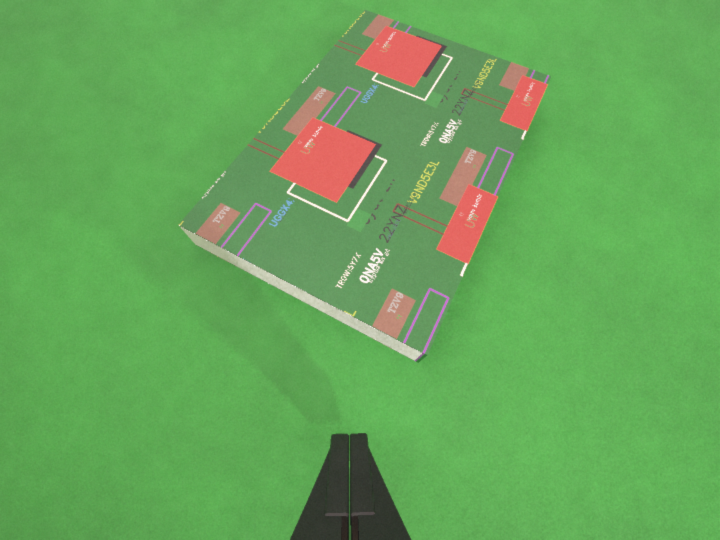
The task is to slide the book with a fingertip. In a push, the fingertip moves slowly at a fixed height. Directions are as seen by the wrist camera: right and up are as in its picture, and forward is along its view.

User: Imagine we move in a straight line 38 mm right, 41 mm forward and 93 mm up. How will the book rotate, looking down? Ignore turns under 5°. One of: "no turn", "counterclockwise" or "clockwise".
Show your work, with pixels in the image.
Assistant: The push goes from [349, 447] to [427, 217].
In the image, it goes mostly up.
The center of mass is at [386, 154].
The push's line passes right of the center of mass.
Pushing up, right of the center of mass, turns it counterclockwise.
Answer: counterclockwise
